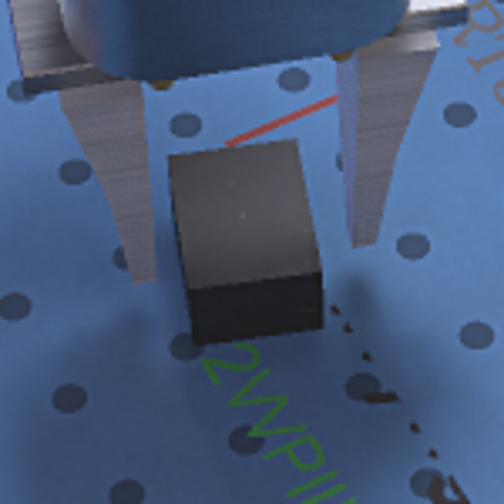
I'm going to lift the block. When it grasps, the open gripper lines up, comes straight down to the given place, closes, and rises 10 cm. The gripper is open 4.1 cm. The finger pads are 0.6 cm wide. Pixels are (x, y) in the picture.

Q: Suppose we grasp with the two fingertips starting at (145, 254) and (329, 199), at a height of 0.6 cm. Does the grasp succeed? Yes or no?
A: Yes
